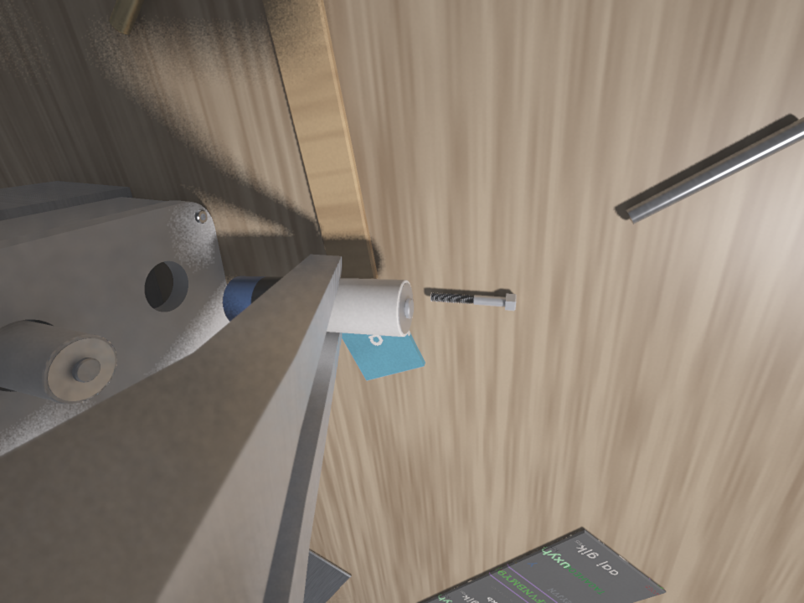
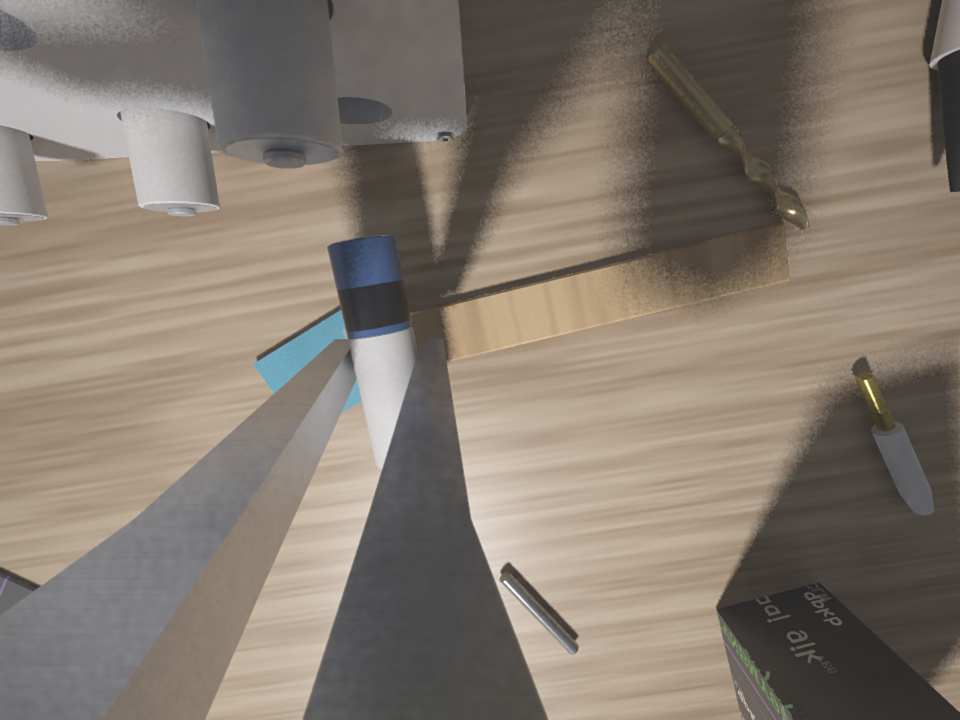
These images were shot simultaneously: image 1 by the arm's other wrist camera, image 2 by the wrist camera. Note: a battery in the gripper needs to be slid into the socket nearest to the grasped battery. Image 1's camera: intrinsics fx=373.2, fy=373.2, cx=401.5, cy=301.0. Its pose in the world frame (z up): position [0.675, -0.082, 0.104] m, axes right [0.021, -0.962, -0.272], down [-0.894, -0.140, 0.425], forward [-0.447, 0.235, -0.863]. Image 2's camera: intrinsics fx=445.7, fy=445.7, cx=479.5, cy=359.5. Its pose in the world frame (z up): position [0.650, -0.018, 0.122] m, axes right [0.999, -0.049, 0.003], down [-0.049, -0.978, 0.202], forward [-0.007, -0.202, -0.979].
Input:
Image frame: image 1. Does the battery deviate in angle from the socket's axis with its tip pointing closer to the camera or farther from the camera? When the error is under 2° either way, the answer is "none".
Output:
Farther

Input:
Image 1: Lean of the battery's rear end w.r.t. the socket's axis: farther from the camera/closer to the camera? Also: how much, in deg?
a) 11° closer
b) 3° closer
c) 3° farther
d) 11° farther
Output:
b

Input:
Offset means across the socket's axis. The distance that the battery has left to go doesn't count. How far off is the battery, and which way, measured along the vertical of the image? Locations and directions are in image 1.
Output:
1 mm toward the bottom

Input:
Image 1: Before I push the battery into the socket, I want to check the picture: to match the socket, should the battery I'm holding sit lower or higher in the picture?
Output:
higher

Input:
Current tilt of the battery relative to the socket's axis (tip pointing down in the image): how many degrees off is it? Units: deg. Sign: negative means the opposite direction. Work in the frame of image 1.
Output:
+6

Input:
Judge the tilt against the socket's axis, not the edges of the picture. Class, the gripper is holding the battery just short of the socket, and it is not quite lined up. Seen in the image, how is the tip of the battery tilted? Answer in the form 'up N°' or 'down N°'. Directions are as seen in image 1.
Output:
down 6°

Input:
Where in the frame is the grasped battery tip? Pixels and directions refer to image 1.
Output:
x=239, y=300

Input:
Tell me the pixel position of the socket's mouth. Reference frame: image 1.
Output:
x=167, y=286

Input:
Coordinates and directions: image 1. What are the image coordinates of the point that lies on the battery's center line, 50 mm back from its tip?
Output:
x=406, y=308

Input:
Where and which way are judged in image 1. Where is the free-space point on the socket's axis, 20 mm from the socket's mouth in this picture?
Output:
x=224, y=295

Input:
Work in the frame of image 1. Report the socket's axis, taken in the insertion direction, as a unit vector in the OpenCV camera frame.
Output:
[-0.96, -0.14, 0.23]

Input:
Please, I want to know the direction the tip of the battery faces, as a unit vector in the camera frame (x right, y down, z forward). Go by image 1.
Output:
[-0.96, -0.04, 0.28]

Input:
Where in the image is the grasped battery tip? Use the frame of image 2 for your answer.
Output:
x=361, y=240

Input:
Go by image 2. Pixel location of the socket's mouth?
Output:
x=353, y=111

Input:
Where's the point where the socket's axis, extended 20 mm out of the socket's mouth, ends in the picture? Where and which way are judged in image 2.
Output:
x=363, y=216

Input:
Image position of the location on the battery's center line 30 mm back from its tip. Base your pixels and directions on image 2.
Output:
x=389, y=376

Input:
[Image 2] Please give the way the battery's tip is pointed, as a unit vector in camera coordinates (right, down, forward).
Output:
[-0.16, -0.97, -0.20]

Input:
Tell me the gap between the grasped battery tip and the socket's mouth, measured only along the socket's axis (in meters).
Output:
0.025 m

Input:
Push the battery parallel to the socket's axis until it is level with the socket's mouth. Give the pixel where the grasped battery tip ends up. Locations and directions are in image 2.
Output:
x=348, y=112

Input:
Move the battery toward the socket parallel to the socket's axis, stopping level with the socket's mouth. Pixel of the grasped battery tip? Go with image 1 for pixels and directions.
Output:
x=169, y=289

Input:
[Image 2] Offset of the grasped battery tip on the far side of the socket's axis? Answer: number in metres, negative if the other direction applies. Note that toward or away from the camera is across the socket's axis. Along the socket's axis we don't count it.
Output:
0.000
